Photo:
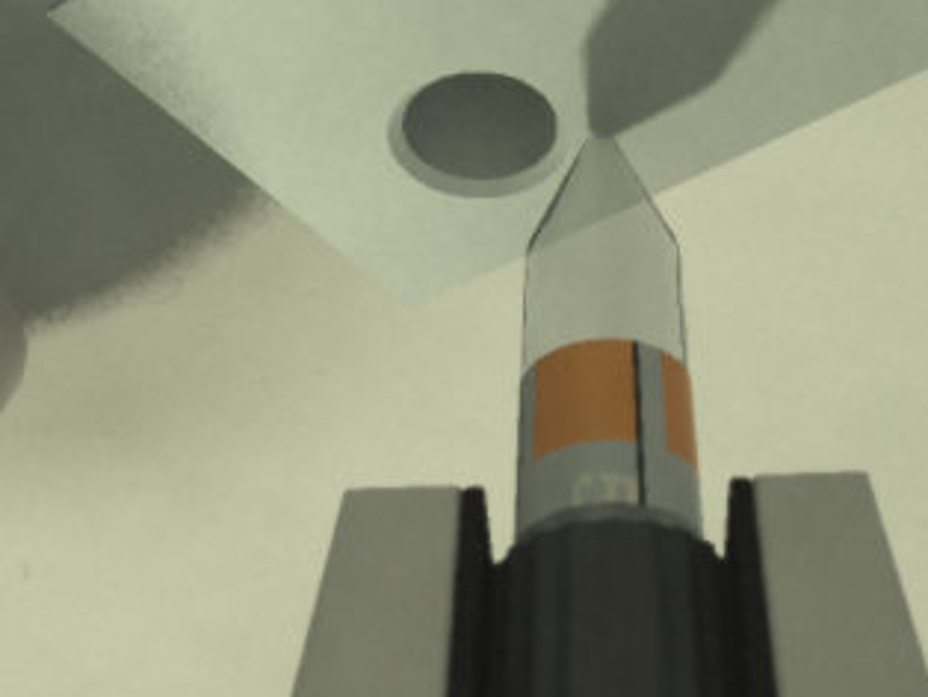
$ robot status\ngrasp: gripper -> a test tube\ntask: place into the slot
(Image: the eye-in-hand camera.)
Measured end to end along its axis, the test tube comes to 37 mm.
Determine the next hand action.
Move the test tube 8.5 mm left. Then guide it straight in.
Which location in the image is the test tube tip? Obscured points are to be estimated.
(600, 147)
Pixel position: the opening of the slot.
(479, 137)
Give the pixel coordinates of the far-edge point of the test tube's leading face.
(599, 159)
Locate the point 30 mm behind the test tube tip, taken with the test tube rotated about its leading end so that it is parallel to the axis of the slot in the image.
(610, 615)
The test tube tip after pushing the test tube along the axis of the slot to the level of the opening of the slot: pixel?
(600, 134)
